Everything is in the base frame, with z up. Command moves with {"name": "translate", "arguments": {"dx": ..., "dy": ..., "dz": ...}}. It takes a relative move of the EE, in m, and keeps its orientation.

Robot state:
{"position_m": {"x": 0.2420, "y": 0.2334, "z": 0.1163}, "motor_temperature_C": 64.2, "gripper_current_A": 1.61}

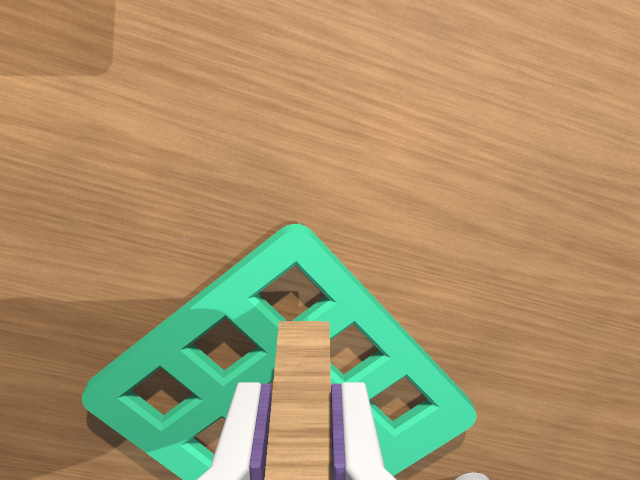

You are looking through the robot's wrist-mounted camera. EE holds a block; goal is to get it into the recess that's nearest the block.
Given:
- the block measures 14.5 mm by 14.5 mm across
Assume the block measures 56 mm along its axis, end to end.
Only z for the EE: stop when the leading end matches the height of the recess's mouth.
{"name": "translate", "arguments": {"dx": 0.0000, "dy": 0.0000, "dz": -0.0147}}
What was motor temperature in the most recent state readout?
64.2 C
